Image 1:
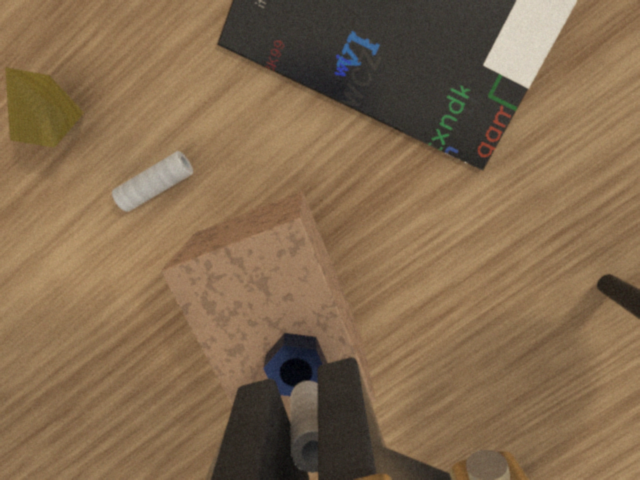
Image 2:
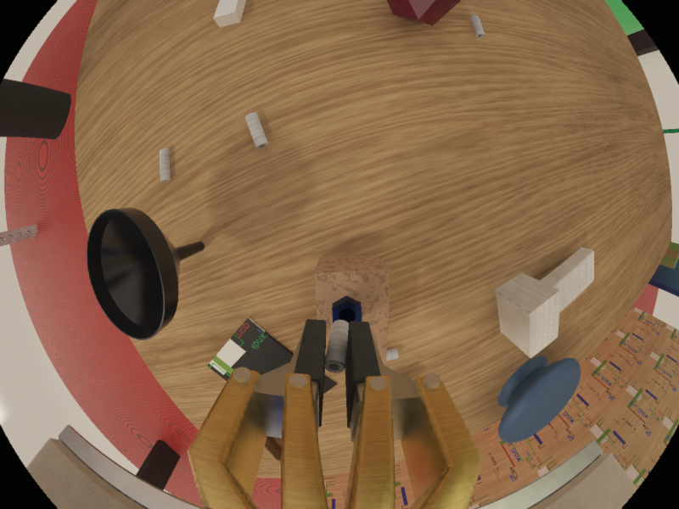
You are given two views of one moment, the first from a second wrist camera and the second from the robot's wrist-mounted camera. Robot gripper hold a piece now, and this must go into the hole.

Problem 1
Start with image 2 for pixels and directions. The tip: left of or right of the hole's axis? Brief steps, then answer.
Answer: Tip at (341, 326), hole at (347, 316)
Gap along the axis ≈ 11.0 mm
Pushed straight in, it lands at (340, 315)
Its miss has a component of 6.4 px left
Scale that way ≈ 2.05 px/mm
Offset = 6.4 / 2.05 = 3.1 mm
Answer: Left
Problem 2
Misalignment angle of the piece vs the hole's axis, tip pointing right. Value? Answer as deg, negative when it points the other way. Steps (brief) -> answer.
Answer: Tip at (341, 326)
20 mm back along its center line: (335, 360)
If it were straight, that would be at (341, 352)
The difference has a component of 7.2 px left
At about 2.67 px/mm, that's 7.2 / 2.67 = 2.7 mm
Its rear end leans asin(2.7 / 20) = 8° that way, so its tip points right
Answer: 8
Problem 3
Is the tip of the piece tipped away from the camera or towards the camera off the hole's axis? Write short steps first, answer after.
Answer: Tip at (341, 326)
20 mm back along its center line: (335, 360)
If it were straight, that would be at (341, 352)
The difference has a component of 8.3 px away from the camera
At about 2.07 px/mm, that's 8.3 / 2.07 = 4.0 mm
Its rear end leans asin(4.0 / 20) = 12° that way, so its tip points towards the camera
Answer: Towards
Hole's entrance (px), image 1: (295, 372)
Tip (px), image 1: (307, 397)
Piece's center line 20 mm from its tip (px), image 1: (312, 442)
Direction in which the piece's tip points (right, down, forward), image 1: [-0.07, -0.06, 1.00]
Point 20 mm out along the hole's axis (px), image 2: (349, 337)
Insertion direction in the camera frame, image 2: [-0.01, -0.21, 0.98]
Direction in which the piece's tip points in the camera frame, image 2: [0.11, -0.41, 0.90]
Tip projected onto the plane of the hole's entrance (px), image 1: (308, 370)
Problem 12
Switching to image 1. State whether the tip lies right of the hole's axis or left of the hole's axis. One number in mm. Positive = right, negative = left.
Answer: 3.1
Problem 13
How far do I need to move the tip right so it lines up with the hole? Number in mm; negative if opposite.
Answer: -3.1
